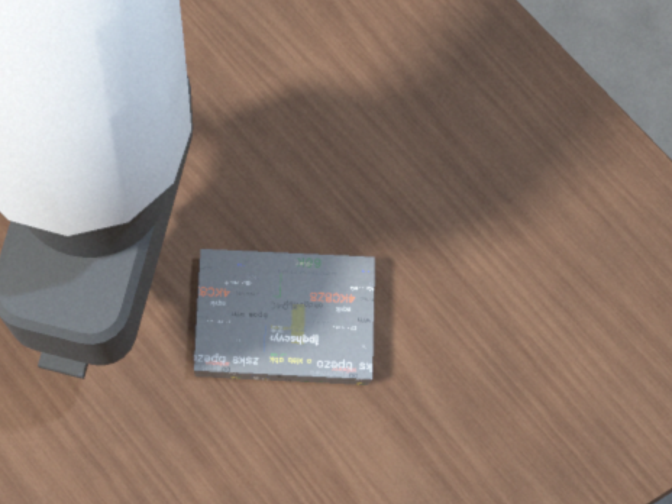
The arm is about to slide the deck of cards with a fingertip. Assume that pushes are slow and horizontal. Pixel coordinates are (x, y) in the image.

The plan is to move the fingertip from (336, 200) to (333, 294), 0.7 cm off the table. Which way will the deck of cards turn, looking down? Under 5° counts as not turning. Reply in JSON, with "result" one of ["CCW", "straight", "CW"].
{"result": "CW"}
